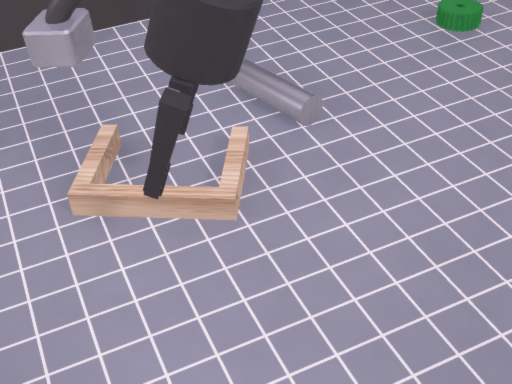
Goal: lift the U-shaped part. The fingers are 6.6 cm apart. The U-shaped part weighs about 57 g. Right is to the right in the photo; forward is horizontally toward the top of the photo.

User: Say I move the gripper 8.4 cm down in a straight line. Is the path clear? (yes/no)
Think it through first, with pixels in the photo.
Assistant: Path of the gripper's tip: (165, 159) to (179, 243)
Height above the table: 6.6 cm to -1.8 cm
After 6.5 cm, a finger hits the table at (174, 258).
Answer: no
